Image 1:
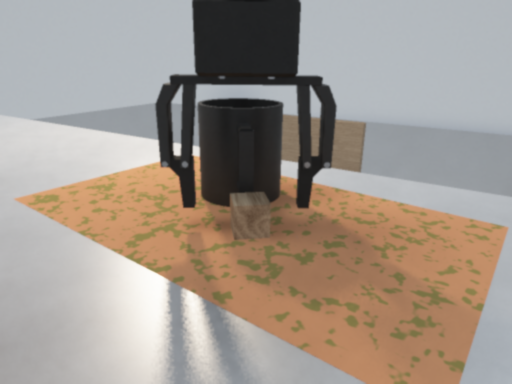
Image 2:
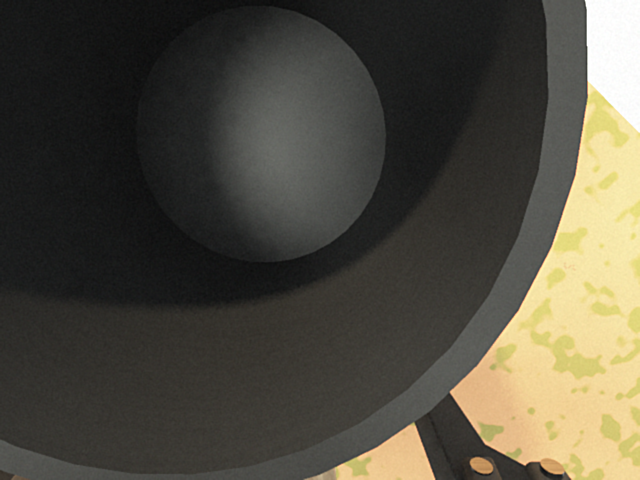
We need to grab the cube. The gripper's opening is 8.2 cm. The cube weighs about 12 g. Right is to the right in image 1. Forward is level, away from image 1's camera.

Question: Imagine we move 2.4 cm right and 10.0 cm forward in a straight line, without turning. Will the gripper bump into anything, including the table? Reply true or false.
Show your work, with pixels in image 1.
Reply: Path of the gripper's tip: (246, 205) to (271, 170)
Height above the table: 1.7 cm to 1.7 cm
After 3.7 cm, a finger hits the mug at (211, 106).
Answer: true
